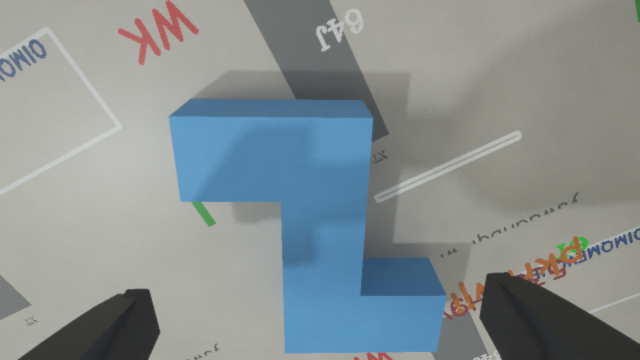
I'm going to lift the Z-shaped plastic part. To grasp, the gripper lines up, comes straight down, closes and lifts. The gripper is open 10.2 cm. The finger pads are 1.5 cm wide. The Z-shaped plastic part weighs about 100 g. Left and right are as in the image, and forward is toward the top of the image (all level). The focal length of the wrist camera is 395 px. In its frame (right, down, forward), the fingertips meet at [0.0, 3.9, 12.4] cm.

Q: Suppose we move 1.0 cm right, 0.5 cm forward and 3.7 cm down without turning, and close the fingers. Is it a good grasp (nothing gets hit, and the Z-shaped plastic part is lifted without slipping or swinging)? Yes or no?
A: Yes

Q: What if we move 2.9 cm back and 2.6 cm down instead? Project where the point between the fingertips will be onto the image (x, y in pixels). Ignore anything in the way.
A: [318, 316]

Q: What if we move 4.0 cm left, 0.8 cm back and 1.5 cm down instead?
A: [206, 292]
